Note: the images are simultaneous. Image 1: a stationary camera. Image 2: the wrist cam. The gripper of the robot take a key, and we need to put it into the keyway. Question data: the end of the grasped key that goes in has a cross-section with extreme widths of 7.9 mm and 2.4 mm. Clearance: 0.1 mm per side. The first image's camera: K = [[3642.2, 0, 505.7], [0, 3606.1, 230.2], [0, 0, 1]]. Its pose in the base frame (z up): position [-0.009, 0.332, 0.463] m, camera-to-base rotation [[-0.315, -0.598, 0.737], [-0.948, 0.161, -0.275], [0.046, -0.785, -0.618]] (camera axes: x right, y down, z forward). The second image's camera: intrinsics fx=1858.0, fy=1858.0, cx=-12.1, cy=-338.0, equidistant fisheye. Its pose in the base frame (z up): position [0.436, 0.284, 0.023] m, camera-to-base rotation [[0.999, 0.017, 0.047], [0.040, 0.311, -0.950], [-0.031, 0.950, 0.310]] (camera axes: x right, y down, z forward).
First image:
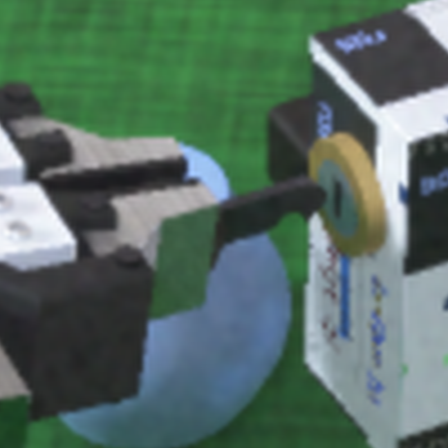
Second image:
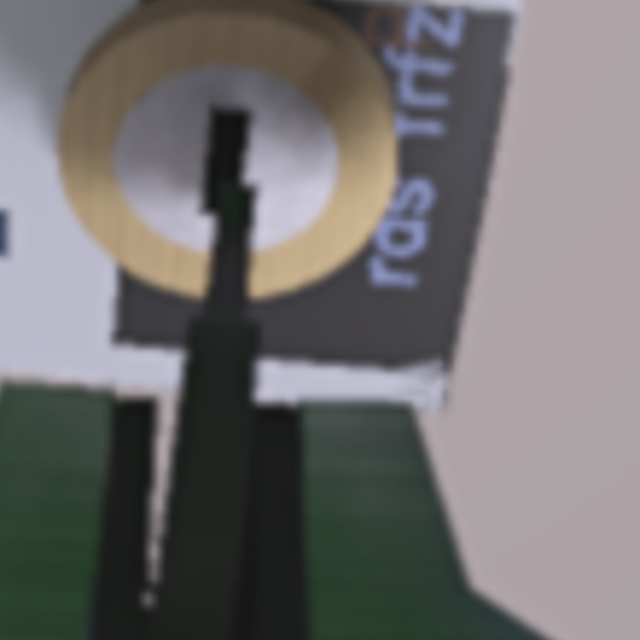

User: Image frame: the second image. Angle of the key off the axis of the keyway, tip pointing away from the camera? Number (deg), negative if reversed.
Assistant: 0.0
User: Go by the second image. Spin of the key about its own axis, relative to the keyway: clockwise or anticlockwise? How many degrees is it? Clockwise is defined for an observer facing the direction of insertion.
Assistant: 0.6° anticlockwise
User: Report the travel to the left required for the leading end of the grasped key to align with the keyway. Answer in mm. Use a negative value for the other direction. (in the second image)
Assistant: 0.9
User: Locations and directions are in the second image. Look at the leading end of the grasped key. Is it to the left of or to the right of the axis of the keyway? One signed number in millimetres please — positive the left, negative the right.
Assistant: -0.9
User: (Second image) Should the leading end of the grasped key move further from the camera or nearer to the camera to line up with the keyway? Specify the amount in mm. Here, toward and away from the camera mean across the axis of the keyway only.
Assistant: 1.5 mm nearer
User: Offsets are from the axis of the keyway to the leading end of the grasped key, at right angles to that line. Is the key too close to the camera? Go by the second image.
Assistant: No.
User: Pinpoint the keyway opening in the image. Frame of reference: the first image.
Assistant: (338, 198)
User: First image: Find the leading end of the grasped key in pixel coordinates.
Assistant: (323, 192)
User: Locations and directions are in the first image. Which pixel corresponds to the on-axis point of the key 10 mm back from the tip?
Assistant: (270, 209)
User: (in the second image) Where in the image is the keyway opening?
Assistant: (225, 162)
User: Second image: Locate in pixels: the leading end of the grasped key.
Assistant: (235, 204)
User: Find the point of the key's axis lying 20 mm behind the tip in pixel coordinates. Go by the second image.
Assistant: (213, 415)
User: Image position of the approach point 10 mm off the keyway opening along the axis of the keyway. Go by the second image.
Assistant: (215, 255)
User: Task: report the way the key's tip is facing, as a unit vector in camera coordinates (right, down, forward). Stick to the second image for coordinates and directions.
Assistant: [0.17, -0.30, 0.94]
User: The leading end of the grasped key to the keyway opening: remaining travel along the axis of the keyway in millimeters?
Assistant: 2.4 mm
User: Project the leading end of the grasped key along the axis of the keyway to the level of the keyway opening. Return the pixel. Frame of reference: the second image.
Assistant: (237, 183)
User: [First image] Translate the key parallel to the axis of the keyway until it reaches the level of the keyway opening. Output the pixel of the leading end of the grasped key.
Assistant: (335, 188)
